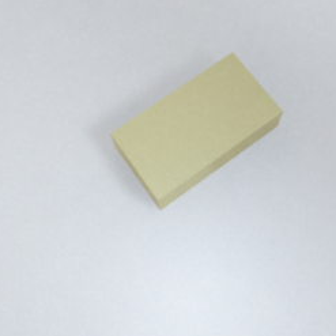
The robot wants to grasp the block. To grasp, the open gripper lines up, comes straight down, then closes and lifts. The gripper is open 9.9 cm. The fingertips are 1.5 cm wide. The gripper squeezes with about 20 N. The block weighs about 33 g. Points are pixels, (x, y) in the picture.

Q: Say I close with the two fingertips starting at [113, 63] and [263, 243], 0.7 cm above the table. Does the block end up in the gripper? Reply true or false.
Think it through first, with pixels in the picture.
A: Way in: clear.
The fingers overlap it by 1.1 cm from their tips.
Width at the pads: 3.3 cm
Once gripped, the pads press on it head-on.
Weight: about 33 g
Center of mass: [197, 129], 0.9 cm horizontally from the middle of where it's gripped
The pads can hold that.
Answer: true
